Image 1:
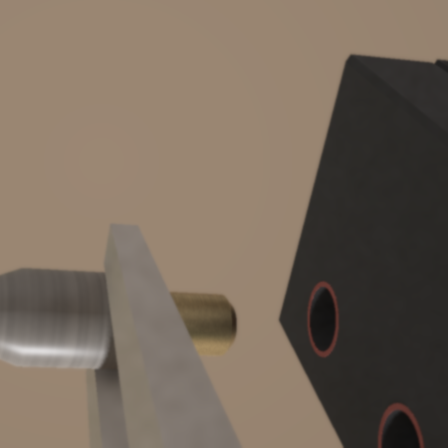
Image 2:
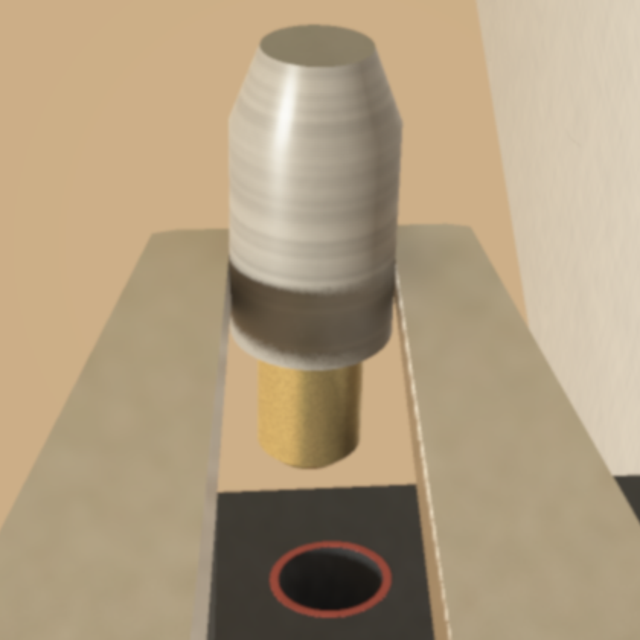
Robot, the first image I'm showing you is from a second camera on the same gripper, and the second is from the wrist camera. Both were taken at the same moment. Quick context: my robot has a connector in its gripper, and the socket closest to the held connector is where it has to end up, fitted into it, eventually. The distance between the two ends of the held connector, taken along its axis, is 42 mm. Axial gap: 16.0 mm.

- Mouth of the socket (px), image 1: (322, 318)
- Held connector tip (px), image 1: (228, 325)
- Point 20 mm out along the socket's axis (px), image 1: (207, 313)
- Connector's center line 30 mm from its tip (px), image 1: (49, 317)
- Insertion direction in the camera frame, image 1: [0.99, 0.08, 0.15]
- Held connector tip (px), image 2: (308, 447)
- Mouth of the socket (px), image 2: (330, 578)
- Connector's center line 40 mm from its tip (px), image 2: (317, 65)
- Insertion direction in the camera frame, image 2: [0.02, 0.91, 0.42]
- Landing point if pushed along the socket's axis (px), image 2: (311, 581)
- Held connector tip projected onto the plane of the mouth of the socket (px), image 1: (320, 329)
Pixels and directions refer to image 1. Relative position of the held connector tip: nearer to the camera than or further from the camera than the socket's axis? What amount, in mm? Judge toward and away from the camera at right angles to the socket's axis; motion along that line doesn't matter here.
Further, 1 mm
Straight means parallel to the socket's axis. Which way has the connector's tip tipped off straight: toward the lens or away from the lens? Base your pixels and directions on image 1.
Away from the lens, by 4°.
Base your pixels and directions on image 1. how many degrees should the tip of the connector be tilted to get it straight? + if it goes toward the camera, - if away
+4°
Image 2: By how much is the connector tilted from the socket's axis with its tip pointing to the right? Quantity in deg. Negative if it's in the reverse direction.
-2
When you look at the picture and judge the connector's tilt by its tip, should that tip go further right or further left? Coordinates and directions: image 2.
The tip should go further right.
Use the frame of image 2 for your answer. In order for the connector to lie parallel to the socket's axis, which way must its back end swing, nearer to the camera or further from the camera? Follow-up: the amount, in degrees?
Further, 4°
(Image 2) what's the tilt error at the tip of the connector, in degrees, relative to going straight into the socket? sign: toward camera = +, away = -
-4°
